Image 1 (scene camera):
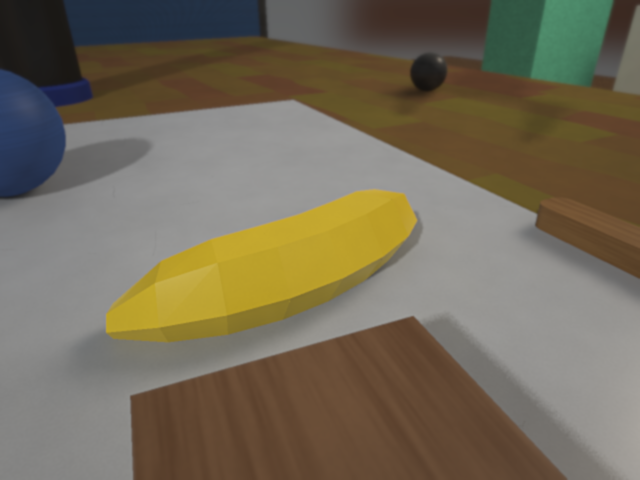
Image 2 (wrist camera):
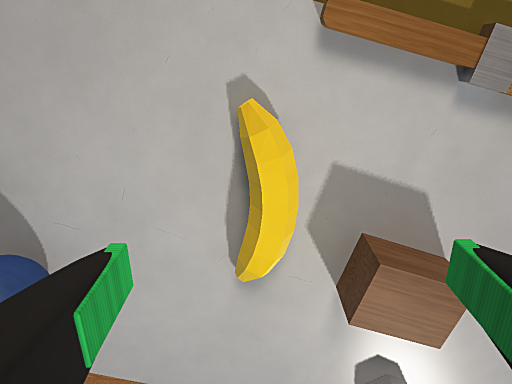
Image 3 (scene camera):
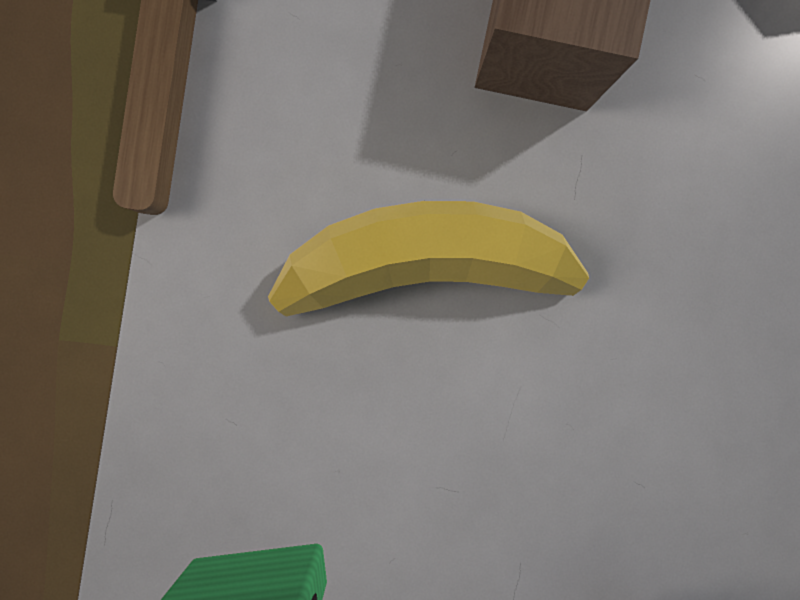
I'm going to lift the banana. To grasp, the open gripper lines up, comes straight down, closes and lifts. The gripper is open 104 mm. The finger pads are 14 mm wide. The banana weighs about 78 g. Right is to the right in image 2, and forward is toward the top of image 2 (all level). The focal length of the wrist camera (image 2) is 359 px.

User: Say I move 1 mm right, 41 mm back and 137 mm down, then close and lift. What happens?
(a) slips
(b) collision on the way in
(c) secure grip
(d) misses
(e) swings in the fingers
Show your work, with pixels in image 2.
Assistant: Open fingertips: (200, 209) and (344, 207)
Their height above the table: 12 mm
Way in: clear.
The fingers overlap it by 18 mm from their tips.
Width at the pads: 35 mm
Once gripped, the pads press on it head-on.
Weight: about 78 g
Center of mass: (267, 203), 6 mm horizontally from the middle of where it's gripped
The pads can hold that.
Answer: c

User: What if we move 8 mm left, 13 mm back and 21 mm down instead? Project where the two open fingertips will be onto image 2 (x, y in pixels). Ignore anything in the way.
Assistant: (130, 262) and (394, 260)

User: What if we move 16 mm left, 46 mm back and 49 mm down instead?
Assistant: (142, 289) and (350, 287)

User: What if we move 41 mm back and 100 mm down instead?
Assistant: (190, 233) and (356, 232)

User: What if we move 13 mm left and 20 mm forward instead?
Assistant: (81, 208) and (419, 204)

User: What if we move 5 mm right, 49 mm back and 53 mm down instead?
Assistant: (186, 289) and (388, 287)
